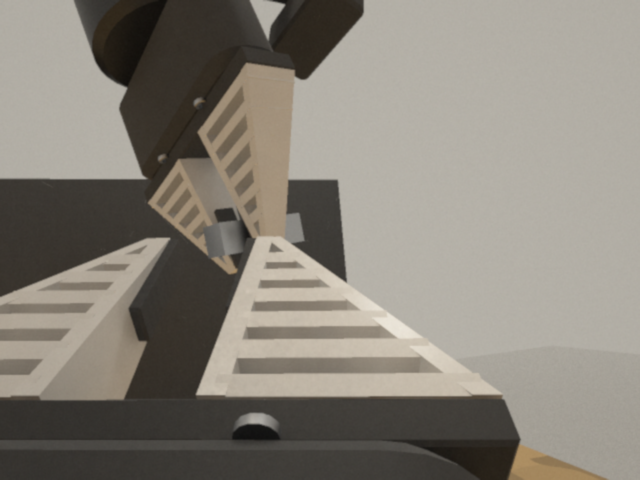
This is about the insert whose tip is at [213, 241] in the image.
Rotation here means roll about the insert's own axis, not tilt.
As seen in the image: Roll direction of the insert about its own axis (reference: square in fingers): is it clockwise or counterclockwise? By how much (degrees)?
clockwise, 16.8 deg
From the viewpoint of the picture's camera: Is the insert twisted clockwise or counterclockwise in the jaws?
clockwise
